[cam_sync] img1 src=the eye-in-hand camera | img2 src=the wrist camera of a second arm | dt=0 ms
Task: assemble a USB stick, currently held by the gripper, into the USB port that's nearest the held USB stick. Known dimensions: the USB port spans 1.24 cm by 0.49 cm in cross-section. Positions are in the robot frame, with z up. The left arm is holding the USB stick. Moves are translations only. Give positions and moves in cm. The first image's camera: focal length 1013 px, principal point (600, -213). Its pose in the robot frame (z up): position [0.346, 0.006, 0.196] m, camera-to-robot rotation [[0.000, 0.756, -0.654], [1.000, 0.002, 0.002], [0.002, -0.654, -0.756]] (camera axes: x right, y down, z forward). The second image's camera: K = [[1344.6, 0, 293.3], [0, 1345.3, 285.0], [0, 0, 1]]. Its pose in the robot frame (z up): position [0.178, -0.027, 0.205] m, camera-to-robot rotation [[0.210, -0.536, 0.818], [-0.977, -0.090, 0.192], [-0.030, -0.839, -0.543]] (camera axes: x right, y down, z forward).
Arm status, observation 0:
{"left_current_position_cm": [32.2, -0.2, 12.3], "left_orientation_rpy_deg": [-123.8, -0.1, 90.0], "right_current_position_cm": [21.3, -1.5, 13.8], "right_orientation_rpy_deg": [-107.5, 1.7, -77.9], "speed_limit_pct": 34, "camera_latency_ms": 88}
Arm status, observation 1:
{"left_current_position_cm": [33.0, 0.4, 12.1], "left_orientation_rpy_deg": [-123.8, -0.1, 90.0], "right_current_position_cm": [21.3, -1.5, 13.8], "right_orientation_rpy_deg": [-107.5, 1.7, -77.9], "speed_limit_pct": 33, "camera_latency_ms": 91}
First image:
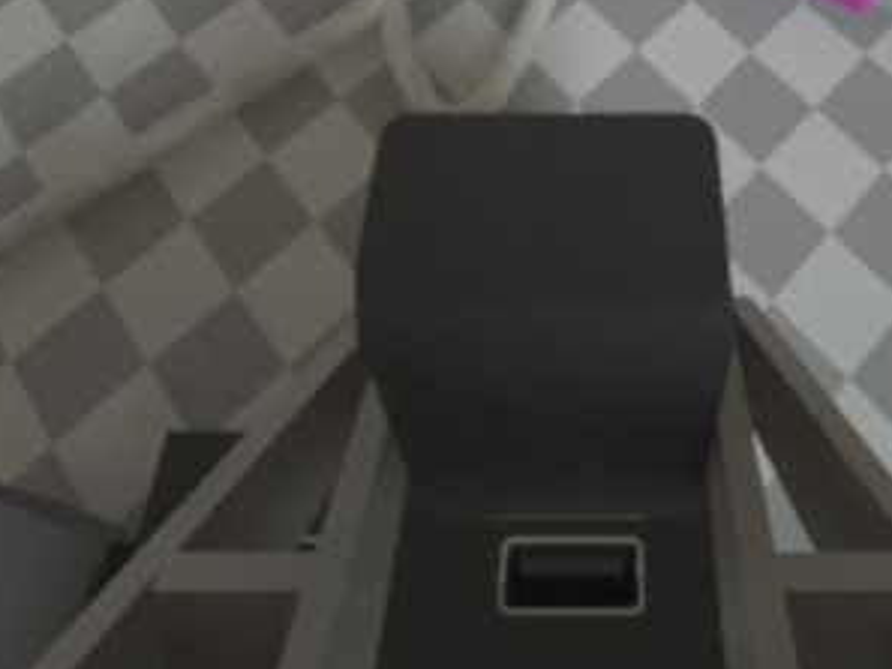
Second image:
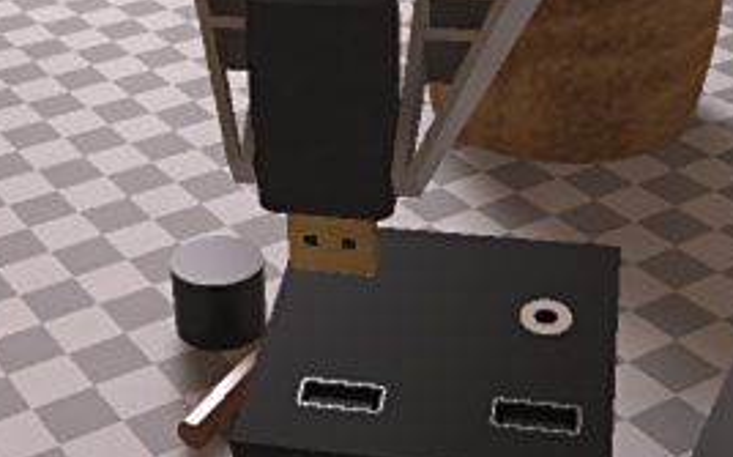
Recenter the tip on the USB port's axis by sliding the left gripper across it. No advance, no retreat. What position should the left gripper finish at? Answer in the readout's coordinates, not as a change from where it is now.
[33.0, 0.4, 12.1]
